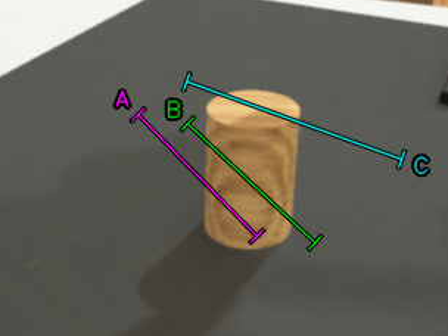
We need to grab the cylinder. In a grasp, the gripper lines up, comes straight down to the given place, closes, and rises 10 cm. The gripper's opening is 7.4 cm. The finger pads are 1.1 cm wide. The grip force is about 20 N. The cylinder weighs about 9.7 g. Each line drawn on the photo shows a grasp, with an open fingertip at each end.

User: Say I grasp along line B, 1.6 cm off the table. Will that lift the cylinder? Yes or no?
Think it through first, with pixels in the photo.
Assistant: Open fingertips: [187, 123] and [315, 242]
Way in: clear.
The fingers overlap it by 2.0 cm from their tips.
Width at the pads: 2.3 cm
Once gripped, the pads press on it head-on.
Weight: about 9.7 g
Center of mass: [250, 169], 0.1 cm horizontally from the middle of where it's gripped
The pads can hold that.
Answer: Yes
